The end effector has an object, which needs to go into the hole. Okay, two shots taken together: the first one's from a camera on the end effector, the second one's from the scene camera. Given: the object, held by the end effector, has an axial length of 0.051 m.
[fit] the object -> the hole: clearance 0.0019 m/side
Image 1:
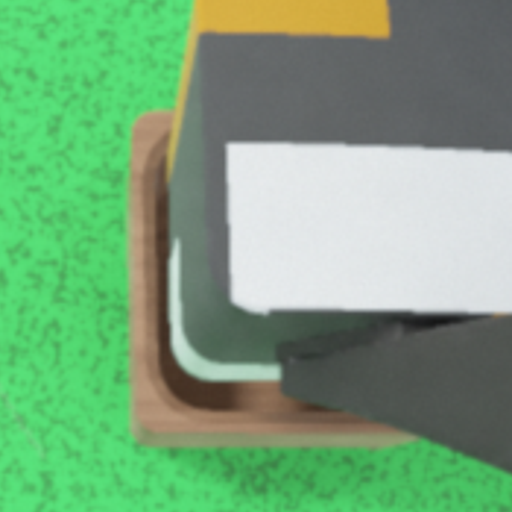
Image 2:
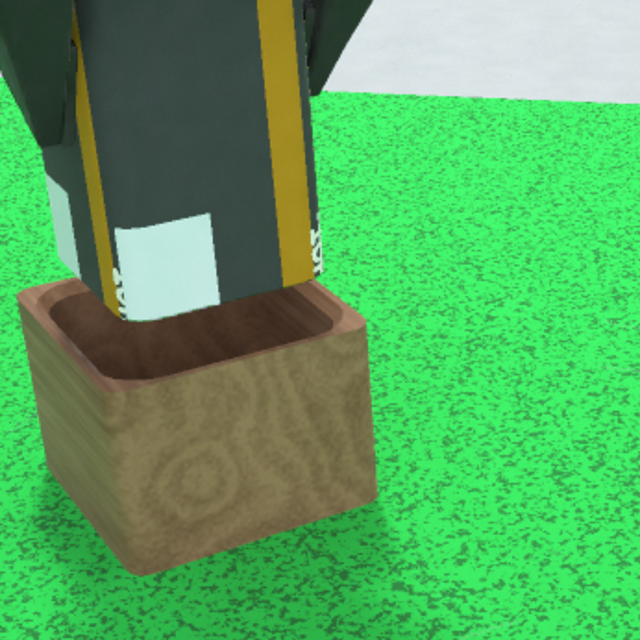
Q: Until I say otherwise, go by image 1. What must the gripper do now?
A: It's lined up and straight, so guide it straight in.
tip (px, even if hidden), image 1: (302, 247)
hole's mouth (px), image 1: (297, 268)
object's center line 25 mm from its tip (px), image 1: (339, 197)
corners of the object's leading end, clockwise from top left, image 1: (170, 122), (419, 128), (431, 378), (176, 376)
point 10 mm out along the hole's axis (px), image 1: (309, 252)
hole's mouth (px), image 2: (189, 307)
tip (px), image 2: (190, 264)
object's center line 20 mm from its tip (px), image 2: (175, 143)
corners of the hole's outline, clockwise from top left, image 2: (35, 293), (249, 243), (348, 322), (118, 383)
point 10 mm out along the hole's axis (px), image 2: (182, 250)
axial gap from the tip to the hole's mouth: 7 mm
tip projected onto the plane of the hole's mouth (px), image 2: (195, 304)
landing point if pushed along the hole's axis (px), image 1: (293, 259)

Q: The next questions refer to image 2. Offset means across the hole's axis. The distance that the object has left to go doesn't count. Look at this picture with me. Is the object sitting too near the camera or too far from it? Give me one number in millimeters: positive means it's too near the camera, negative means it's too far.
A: -1 mm
